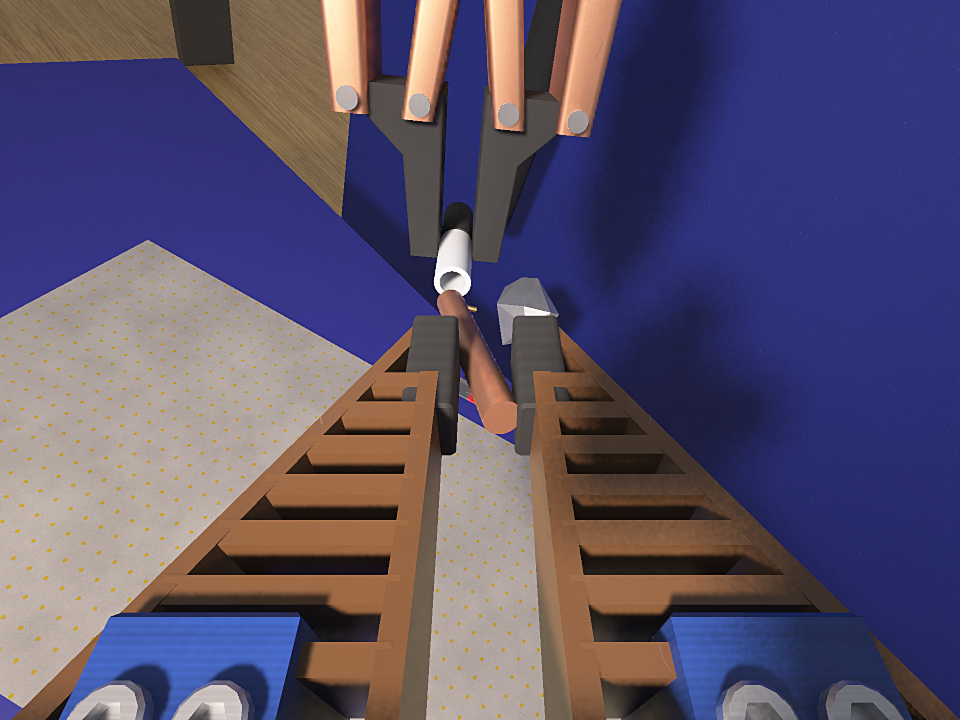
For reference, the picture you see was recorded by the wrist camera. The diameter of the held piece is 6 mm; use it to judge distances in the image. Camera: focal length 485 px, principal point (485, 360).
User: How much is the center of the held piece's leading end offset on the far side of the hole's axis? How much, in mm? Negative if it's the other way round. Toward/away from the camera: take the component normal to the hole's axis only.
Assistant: -1.2
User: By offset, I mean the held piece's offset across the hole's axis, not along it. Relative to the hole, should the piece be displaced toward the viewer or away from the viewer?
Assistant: Away from the viewer
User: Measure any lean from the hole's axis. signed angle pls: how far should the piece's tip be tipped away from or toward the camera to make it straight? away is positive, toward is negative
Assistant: -11°
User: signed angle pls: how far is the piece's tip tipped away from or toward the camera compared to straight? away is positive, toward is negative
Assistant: +11°
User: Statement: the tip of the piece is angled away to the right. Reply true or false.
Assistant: false
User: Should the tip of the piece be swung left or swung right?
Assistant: It should be swung right.
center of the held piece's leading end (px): (450, 302)
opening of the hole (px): (452, 282)
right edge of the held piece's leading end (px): (463, 302)
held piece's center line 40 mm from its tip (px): (496, 404)
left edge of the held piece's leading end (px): (437, 301)
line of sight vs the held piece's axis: 25 degrees
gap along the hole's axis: 10.3 mm
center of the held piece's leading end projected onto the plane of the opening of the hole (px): (452, 278)
